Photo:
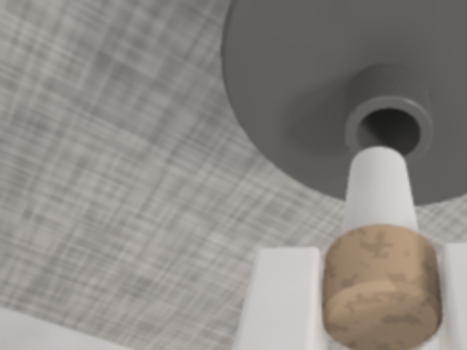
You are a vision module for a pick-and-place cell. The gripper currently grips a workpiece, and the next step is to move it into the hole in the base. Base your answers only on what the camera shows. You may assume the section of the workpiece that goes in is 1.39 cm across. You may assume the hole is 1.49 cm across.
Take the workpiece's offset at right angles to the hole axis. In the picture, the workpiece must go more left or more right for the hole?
More right

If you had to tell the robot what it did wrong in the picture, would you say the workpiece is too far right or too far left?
I'd say it's too far left.

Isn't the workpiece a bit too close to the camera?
Yes

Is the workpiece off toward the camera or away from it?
toward
